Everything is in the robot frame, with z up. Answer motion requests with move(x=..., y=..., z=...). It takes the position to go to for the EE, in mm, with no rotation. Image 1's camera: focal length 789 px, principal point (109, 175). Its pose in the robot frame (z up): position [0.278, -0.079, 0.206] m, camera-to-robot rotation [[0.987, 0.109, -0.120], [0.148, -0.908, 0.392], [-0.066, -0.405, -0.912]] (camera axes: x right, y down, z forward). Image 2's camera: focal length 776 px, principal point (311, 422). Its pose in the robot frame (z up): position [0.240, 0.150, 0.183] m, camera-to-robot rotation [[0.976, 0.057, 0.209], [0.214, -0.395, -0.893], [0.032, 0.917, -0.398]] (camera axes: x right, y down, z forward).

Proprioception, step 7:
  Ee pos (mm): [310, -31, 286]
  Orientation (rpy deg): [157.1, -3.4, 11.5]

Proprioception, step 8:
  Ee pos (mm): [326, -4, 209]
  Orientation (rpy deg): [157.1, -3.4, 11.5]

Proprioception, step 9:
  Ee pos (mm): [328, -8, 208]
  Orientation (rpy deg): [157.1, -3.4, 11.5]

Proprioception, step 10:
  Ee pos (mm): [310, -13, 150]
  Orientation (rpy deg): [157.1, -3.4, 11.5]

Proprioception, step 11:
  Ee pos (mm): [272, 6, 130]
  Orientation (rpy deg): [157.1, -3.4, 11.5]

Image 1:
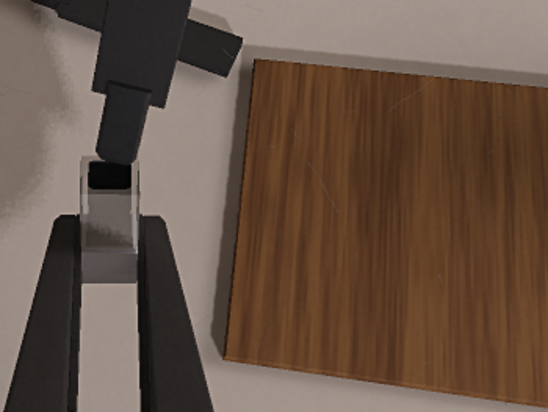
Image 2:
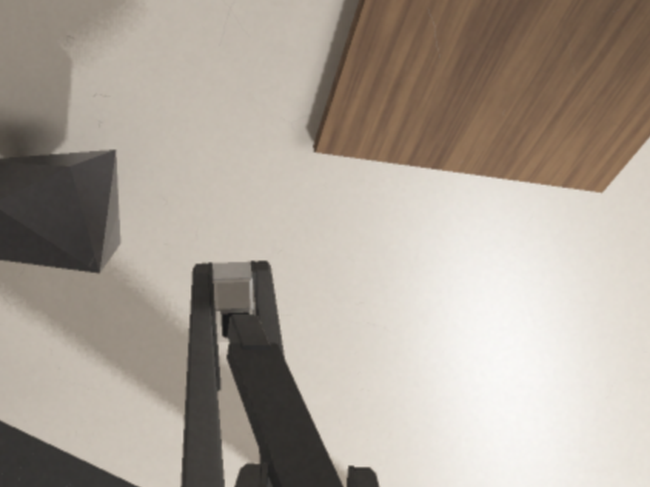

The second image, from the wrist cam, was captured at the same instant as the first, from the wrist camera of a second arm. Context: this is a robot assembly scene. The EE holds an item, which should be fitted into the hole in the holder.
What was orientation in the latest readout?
[157.1, -3.4, 11.5]
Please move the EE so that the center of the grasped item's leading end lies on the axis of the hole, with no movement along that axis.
move(x=271, y=4, z=131)
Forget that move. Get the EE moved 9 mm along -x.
move(x=263, y=6, z=130)
